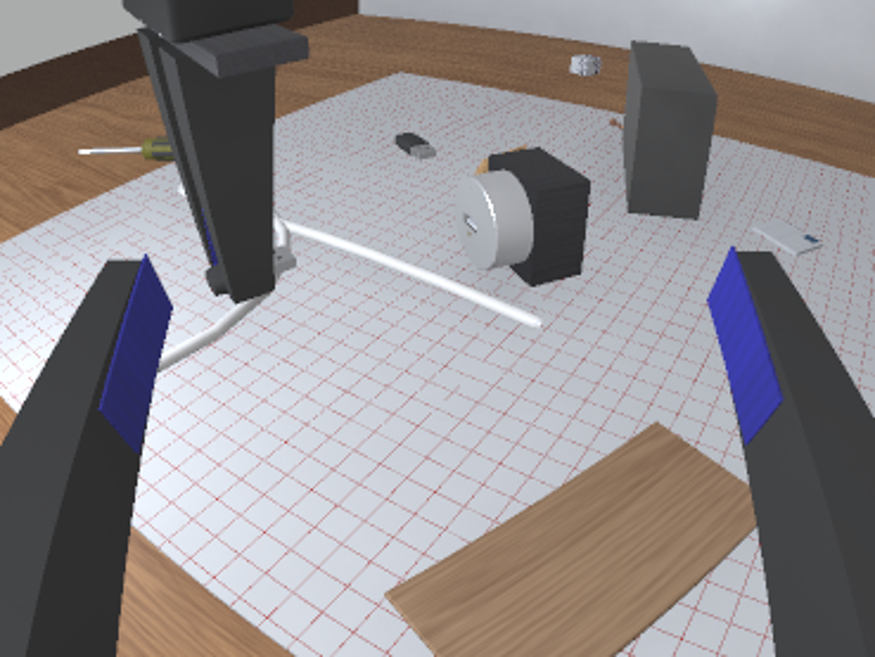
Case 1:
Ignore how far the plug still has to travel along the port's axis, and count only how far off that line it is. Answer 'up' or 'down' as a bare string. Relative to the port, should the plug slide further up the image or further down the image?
down

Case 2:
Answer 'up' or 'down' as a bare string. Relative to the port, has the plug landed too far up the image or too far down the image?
up

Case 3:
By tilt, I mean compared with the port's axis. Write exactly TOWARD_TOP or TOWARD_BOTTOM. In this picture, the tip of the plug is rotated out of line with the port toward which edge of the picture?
TOWARD_TOP

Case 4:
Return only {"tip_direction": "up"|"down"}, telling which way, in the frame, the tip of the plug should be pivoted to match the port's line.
{"tip_direction": "down"}

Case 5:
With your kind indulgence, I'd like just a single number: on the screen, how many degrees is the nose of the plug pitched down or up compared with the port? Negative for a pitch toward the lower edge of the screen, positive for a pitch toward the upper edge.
+6°

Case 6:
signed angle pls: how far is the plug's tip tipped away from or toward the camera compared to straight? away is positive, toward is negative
+8°

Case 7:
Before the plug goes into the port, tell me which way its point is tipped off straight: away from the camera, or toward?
Away

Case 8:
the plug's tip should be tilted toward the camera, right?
yes
